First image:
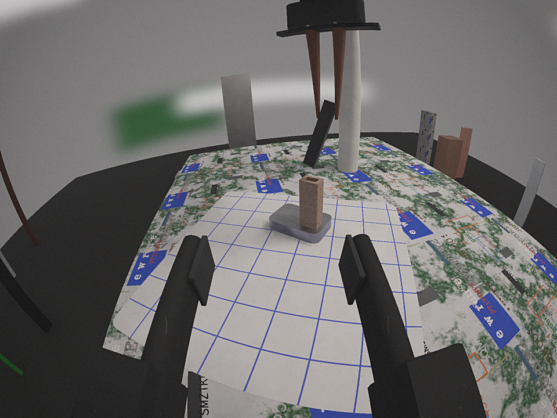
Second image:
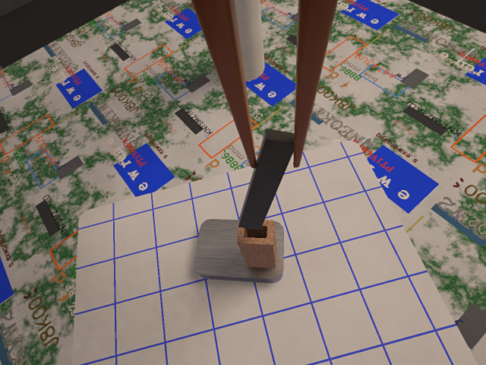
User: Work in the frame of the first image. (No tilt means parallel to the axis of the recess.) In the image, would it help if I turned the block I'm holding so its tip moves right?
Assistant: Yes
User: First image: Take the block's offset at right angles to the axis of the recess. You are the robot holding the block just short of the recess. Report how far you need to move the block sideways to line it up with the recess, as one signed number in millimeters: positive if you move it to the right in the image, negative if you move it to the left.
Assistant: +3.0 mm
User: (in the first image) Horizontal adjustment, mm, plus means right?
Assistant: 3.0 mm
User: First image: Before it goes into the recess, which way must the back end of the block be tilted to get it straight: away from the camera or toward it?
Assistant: The back end must be tilted 3° toward the camera.
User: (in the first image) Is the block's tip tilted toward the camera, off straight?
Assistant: Yes.
